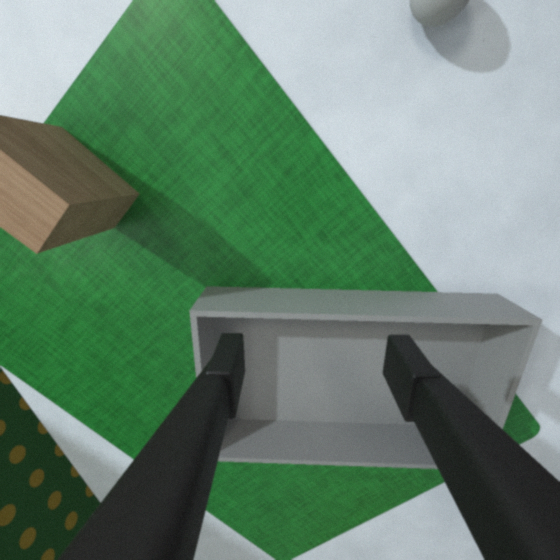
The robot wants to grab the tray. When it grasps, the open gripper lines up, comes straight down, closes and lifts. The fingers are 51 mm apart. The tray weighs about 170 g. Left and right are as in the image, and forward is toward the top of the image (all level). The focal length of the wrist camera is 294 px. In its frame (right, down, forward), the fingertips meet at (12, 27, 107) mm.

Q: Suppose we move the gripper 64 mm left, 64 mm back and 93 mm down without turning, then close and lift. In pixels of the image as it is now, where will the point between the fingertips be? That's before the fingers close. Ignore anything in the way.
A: (214, 352)

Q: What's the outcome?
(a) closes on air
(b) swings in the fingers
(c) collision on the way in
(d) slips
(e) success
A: e

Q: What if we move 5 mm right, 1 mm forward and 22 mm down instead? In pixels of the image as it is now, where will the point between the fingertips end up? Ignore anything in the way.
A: (320, 323)

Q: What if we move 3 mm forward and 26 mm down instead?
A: (309, 313)

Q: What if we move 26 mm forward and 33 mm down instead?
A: (310, 260)

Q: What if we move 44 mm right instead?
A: (436, 355)
